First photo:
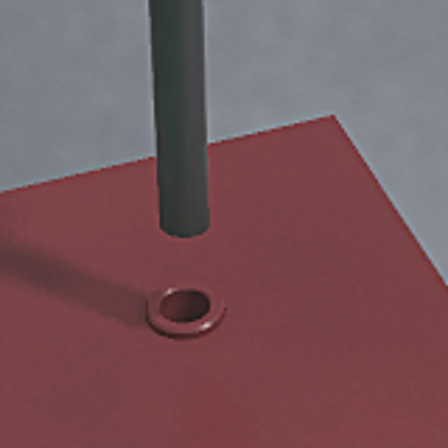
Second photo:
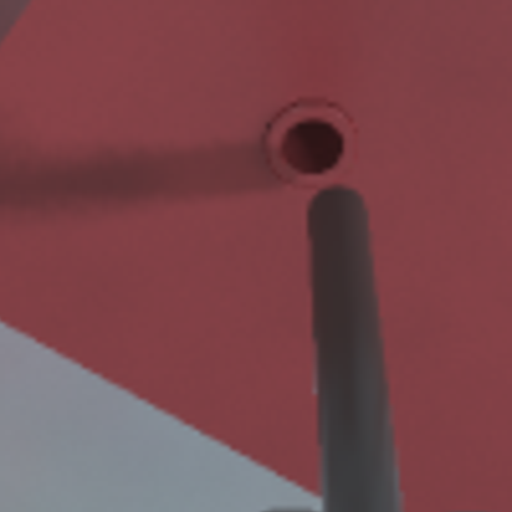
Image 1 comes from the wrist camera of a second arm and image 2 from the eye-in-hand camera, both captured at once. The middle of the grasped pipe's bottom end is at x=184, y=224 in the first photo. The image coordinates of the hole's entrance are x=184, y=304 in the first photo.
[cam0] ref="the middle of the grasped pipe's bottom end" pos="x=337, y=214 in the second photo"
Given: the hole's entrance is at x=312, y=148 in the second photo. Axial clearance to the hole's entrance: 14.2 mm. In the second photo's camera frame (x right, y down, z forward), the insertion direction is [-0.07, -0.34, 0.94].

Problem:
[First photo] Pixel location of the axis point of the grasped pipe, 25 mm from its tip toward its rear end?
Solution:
x=177, y=34

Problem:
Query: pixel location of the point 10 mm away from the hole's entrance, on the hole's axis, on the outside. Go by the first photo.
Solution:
x=177, y=244

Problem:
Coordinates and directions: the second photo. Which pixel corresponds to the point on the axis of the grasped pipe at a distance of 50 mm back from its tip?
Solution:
x=356, y=436

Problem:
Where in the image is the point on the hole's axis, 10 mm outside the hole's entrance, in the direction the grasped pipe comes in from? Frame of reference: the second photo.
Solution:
x=317, y=192

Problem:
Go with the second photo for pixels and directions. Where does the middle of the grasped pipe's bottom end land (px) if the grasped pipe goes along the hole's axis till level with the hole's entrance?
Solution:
x=329, y=150

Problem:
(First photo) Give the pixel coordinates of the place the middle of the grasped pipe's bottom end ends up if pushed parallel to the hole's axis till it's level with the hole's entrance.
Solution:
x=194, y=310

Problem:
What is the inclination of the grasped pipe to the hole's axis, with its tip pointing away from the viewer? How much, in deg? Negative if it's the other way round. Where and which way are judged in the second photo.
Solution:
8

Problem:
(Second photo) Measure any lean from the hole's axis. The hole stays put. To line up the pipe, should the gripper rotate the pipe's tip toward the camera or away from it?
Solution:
Rotate the tip 8° toward the camera.

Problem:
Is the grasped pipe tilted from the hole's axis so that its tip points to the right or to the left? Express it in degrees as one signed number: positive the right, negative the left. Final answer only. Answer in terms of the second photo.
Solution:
1

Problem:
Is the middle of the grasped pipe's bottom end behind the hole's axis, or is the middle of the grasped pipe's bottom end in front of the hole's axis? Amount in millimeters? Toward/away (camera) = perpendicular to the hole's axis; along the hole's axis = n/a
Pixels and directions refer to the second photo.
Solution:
0 mm

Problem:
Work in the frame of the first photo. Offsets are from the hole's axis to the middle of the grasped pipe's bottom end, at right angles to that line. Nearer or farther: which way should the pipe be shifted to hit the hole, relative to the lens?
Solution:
Farther

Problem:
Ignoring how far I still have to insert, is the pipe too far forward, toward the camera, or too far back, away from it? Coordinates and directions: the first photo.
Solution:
It's too far forward.
